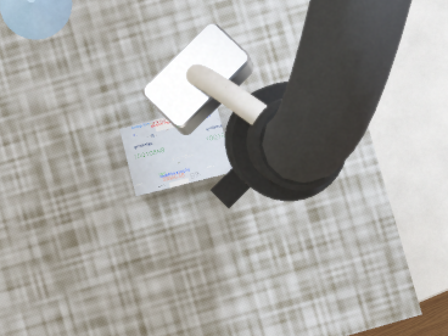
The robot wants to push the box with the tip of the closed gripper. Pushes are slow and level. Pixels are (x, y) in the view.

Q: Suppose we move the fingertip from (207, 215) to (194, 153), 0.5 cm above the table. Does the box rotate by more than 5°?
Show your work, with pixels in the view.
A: In the view, it goes mostly up.
The center of mass is at (177, 151).
The push's line passes right of the center of mass.
Pushing up, right of the center of mass, turns it counterclockwise.
Answer: Yes
